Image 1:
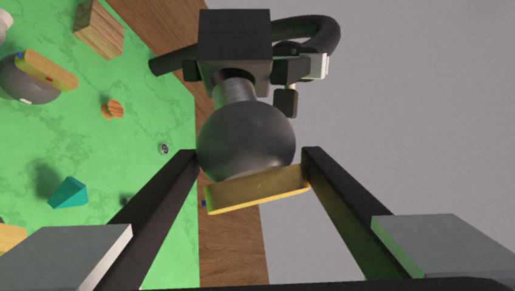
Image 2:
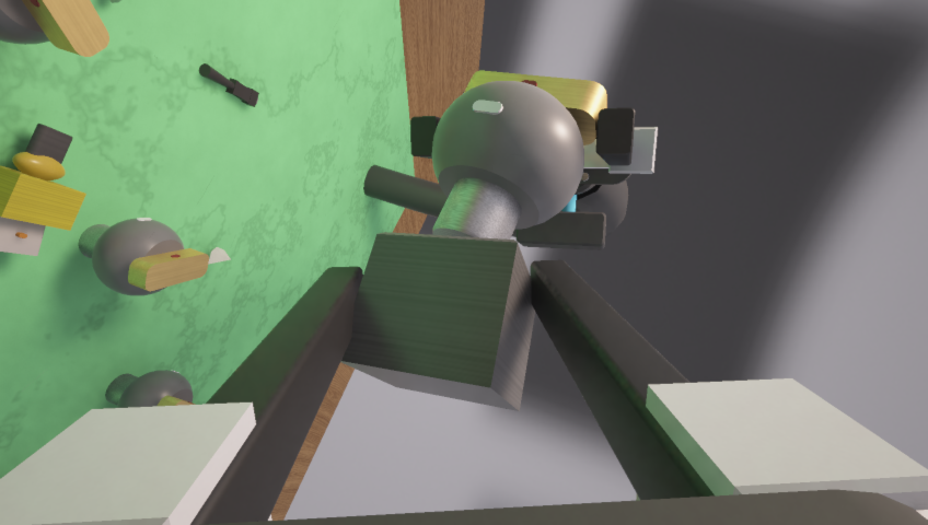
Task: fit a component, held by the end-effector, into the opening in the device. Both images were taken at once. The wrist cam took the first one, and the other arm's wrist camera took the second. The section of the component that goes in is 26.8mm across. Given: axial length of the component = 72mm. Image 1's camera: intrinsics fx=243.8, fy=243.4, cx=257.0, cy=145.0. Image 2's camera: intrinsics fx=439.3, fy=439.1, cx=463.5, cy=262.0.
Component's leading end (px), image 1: (232, 89)
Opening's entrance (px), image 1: (232, 82)
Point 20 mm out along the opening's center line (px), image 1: (232, 109)
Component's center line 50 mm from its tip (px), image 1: (250, 163)
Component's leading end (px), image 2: (465, 247)
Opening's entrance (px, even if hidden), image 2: (457, 263)
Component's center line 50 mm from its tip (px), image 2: (516, 137)
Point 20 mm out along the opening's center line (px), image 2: (469, 213)
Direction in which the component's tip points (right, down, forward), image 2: [-0.40, 0.87, -0.30]
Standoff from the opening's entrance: 7.9 mm
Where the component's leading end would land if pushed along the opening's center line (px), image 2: (460, 267)
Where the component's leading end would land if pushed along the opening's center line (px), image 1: (232, 79)
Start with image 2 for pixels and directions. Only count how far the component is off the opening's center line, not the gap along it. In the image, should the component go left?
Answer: Yes
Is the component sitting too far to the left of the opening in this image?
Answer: No
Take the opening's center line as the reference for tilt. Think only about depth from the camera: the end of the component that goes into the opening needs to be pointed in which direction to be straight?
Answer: Toward the camera
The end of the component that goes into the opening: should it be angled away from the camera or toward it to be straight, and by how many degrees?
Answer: Toward the camera, 4.8°
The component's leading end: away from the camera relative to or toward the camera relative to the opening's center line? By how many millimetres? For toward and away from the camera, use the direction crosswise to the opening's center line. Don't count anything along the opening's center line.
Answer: Away, 3.0 mm
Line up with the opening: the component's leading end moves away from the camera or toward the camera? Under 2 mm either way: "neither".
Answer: Toward
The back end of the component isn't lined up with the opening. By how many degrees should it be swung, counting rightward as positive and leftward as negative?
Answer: -11.0°
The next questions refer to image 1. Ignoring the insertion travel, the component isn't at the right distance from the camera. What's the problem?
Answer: It's too close to the camera.
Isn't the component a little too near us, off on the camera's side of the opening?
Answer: Yes
